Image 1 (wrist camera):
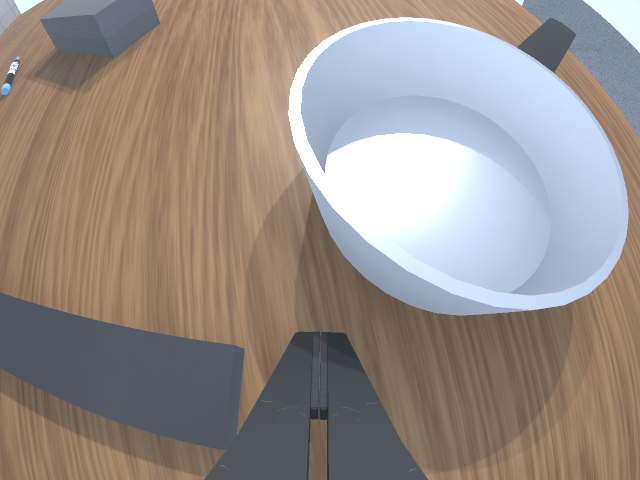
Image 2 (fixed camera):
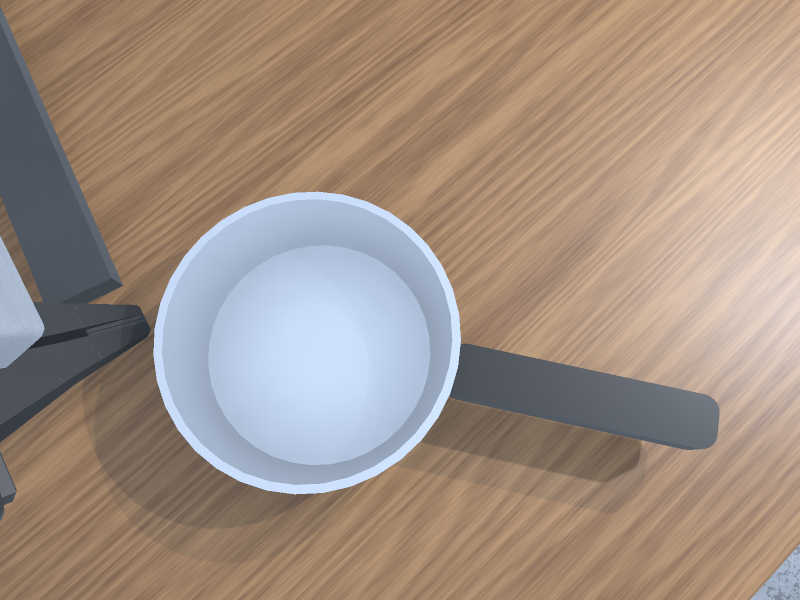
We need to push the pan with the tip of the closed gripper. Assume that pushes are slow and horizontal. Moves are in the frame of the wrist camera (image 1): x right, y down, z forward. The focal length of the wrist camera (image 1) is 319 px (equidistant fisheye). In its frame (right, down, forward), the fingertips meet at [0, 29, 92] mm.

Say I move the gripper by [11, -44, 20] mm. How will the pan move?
It slides, and turns clockwise by about 15° (seen from above).

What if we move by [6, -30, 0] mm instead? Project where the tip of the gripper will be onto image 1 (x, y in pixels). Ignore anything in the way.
[339, 236]

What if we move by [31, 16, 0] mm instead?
[417, 380]

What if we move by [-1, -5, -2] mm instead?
[315, 322]

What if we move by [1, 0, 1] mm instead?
[324, 336]
